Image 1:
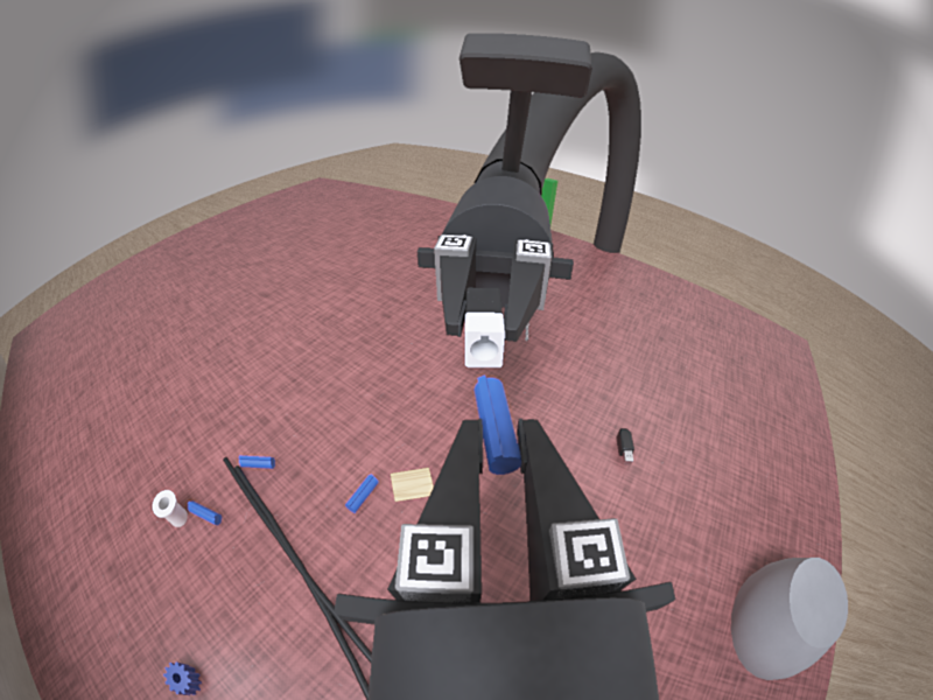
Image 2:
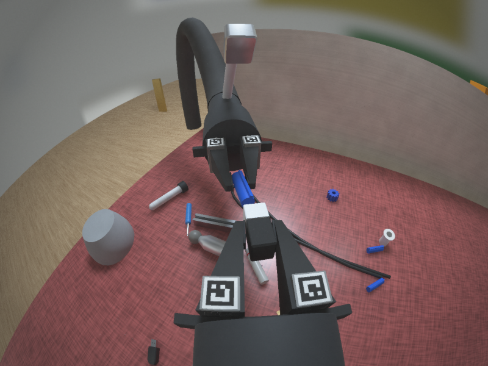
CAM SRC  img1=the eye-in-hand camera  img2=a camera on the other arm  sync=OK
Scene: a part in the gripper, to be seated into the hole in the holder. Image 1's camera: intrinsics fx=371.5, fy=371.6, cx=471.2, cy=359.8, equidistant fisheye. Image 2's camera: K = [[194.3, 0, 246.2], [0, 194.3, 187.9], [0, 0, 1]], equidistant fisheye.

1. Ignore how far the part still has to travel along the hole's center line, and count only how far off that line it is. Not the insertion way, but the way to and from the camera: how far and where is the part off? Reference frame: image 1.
5.4 mm too far from the camera

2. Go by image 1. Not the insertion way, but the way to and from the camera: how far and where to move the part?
5.4 mm closer to the camera

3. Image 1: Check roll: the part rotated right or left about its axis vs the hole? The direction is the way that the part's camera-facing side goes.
left

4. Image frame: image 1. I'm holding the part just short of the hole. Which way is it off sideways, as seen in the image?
Right.

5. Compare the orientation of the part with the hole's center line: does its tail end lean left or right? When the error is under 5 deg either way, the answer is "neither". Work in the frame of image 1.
right

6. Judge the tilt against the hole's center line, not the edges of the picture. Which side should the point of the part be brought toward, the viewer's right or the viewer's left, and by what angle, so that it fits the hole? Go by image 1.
The viewer's right, 7.8°

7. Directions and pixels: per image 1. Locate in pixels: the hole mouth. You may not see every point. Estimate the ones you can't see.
(484, 349)

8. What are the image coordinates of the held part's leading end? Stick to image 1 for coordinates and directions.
(488, 388)

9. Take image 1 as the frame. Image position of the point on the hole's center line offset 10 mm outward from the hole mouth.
(484, 367)

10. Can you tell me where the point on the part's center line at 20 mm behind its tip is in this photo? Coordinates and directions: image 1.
(497, 430)

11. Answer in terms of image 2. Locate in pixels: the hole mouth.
(253, 213)

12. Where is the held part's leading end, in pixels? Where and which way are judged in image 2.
(248, 202)

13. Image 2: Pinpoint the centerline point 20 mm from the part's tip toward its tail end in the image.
(241, 186)

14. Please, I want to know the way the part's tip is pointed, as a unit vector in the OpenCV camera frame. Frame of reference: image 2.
[0.28, 0.63, -0.73]

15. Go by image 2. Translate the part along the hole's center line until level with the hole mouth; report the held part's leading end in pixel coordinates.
(251, 218)

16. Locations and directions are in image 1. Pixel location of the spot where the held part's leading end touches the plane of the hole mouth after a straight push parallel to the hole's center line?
(487, 359)
